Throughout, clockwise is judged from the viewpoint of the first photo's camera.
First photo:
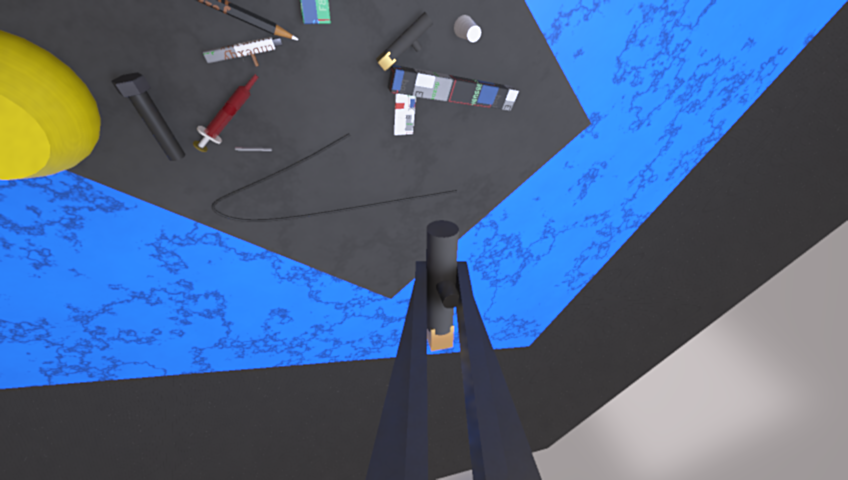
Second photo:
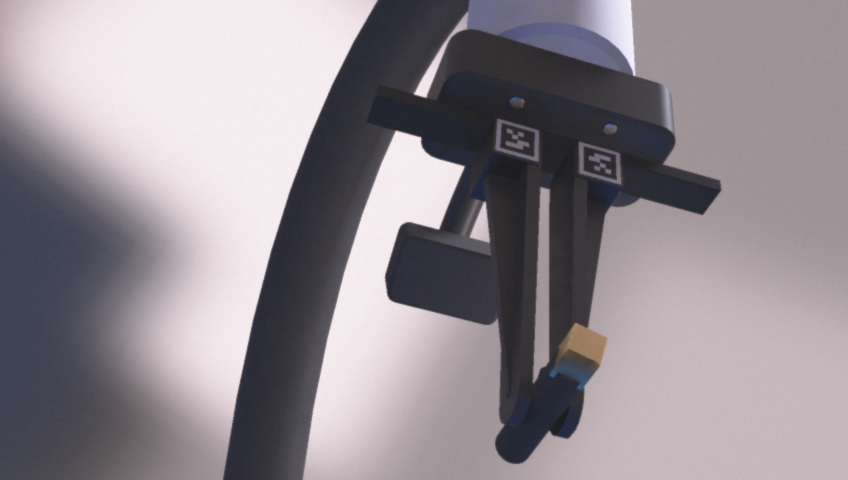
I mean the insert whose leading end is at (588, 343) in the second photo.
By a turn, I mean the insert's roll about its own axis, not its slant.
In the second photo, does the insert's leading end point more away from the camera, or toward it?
Toward
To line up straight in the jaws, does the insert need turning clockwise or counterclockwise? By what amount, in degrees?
Clockwise, 14°
